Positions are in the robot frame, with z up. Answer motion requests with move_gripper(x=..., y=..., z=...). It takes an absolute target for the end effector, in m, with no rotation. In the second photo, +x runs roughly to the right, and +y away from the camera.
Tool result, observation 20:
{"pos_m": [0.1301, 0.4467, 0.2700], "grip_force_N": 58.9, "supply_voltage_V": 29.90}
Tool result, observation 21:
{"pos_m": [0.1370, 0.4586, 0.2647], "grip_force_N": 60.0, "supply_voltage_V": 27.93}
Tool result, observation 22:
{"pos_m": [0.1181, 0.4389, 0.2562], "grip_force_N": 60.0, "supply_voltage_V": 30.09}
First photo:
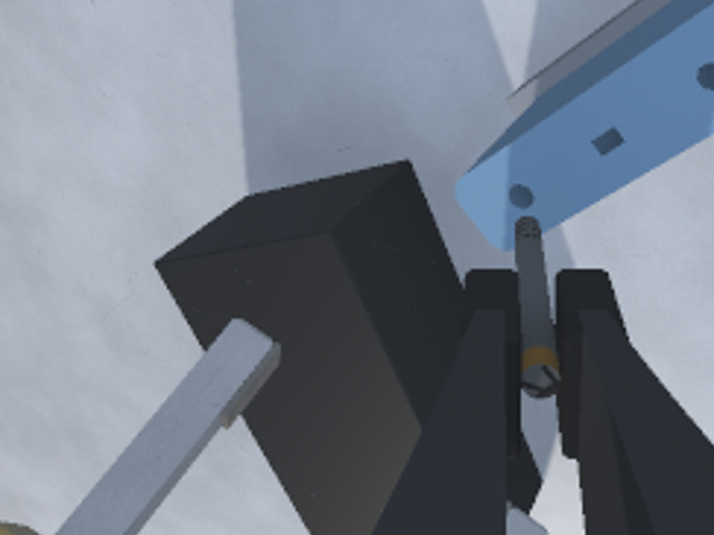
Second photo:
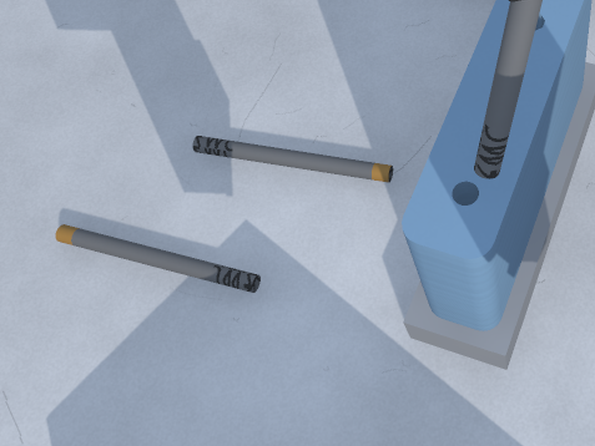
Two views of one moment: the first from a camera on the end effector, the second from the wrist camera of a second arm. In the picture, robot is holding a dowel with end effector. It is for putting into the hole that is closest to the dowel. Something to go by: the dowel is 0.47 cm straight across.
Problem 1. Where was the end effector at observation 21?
[0.1370, 0.4586, 0.2647]
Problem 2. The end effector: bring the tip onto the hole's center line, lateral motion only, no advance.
move_gripper(x=0.1136, y=0.4386, z=0.2562)
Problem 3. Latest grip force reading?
60.0 N
